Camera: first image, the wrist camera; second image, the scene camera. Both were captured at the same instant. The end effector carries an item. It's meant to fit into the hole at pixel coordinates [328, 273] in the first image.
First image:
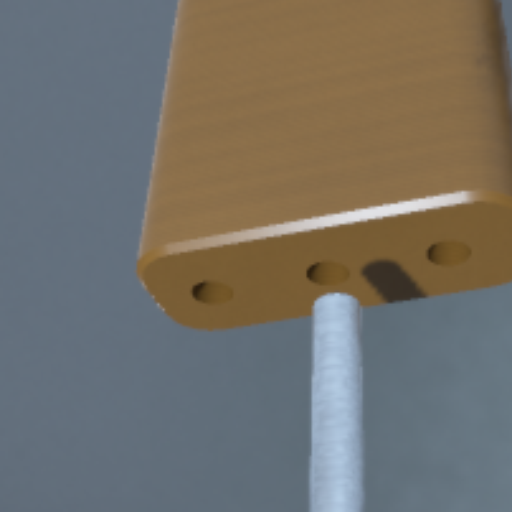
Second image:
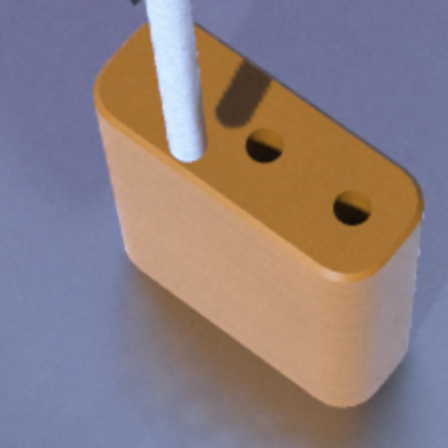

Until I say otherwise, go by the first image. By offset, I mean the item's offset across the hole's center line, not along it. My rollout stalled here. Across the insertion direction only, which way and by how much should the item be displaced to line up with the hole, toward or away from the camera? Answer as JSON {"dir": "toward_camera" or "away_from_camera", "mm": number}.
{"dir": "away_from_camera", "mm": 11.6}
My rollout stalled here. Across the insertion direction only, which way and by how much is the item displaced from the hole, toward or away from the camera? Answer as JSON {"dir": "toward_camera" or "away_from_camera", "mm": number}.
{"dir": "toward_camera", "mm": 11.6}
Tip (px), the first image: (337, 303)
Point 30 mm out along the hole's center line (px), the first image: (325, 510)
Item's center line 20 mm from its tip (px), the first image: (337, 477)
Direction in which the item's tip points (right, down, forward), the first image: [0.00, -0.69, 0.73]
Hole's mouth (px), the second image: (264, 145)
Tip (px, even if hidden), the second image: (188, 145)
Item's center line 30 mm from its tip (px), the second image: (172, 33)
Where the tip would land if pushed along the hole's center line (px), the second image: (193, 182)
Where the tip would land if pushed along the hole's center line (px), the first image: (337, 219)
